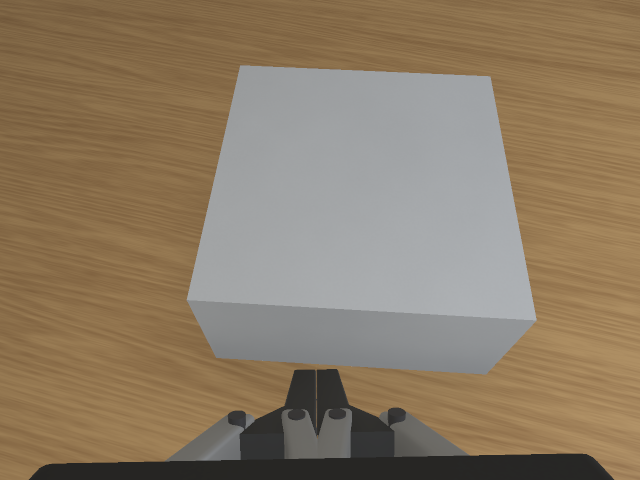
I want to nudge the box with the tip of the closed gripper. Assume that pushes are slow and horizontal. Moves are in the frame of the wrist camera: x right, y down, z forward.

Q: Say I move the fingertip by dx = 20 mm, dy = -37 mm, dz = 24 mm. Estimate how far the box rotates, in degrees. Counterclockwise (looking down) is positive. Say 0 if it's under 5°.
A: 7

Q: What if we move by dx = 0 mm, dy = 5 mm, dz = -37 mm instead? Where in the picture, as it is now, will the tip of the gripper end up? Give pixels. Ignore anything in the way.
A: [315, 465]

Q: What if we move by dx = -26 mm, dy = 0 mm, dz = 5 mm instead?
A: [237, 393]

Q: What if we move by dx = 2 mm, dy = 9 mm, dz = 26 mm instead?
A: [322, 398]
